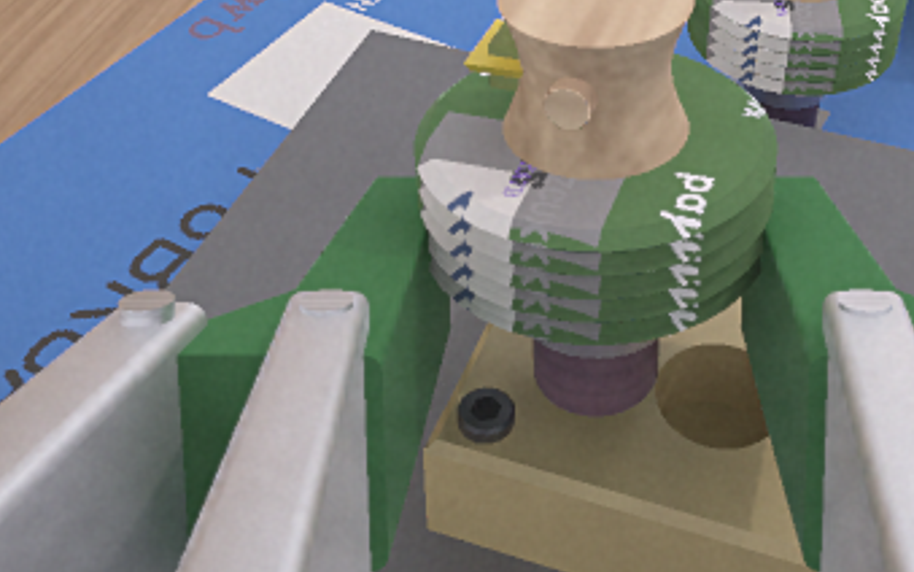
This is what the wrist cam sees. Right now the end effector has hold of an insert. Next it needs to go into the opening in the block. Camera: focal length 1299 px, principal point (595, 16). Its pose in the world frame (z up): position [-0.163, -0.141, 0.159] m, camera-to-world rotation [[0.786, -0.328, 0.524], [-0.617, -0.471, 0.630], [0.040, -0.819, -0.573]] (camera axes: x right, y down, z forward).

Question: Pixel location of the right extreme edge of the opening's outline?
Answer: (785, 402)
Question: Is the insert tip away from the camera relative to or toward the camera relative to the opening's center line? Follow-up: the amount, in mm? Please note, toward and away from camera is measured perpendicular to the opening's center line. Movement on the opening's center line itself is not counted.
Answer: away, 0.1 mm
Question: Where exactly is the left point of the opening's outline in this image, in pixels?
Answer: (655, 386)
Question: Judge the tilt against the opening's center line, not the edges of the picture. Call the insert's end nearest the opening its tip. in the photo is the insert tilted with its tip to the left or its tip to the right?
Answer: right
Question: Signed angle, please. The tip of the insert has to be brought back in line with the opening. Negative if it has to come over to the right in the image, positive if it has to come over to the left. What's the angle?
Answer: 3°
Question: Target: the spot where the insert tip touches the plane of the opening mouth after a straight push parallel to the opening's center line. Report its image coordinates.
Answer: (595, 377)
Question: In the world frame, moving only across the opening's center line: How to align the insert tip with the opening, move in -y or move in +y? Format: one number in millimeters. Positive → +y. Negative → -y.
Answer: -10.6
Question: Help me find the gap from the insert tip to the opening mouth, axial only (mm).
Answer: 1.0 mm
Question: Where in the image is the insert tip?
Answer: (595, 372)
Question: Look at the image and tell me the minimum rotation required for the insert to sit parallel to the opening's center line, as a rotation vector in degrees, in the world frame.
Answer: [6, -2, 0]
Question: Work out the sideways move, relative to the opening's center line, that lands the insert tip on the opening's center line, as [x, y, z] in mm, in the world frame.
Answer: [10.4, -10.6, 0.0]
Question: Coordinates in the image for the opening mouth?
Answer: (720, 394)
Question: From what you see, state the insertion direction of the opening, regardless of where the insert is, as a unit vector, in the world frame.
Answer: [0.00, 0.00, -1.00]
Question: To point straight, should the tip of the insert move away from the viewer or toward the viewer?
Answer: away
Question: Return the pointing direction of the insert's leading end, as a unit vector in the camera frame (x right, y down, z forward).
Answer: [0.00, 0.88, 0.48]
